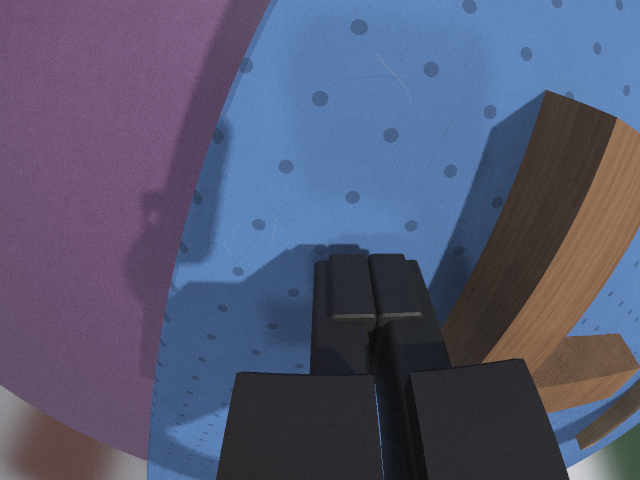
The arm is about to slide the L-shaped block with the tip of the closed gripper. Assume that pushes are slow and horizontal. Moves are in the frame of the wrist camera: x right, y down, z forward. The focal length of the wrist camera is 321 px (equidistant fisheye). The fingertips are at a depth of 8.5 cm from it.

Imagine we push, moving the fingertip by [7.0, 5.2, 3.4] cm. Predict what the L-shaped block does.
It slides, and turns counterclockwise by about 15° (seen from above).

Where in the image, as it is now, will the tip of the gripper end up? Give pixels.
[501, 386]

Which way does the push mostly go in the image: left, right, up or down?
right

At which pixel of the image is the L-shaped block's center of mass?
[547, 344]

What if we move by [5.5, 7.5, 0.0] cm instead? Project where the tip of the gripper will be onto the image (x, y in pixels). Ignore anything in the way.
[496, 476]

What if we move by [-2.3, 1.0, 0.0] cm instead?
[279, 327]

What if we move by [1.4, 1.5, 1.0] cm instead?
[403, 332]

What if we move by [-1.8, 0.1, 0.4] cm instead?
[296, 293]

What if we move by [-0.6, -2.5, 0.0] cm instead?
[339, 200]
